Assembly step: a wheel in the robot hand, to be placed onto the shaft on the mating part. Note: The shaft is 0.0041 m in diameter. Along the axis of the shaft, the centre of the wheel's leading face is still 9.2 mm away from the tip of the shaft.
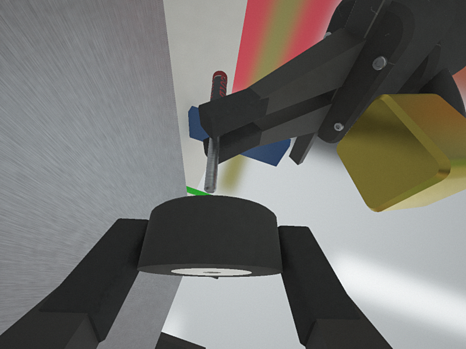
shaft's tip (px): (210, 191)
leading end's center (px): (215, 219)
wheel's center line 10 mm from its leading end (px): (213, 255)
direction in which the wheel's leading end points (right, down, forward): [0.01, -0.85, 0.53]
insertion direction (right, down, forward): [0.01, -0.83, 0.56]
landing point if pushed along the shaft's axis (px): (216, 192)

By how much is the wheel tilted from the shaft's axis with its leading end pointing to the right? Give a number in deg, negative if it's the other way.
0

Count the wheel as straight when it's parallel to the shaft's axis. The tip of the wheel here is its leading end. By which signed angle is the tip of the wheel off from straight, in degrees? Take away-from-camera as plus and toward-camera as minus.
-2°
